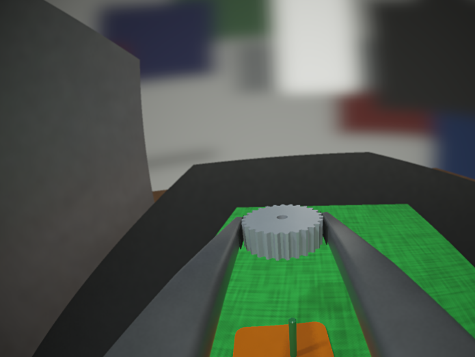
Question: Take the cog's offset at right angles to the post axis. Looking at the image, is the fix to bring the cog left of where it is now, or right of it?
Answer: The fix is to bring it right.
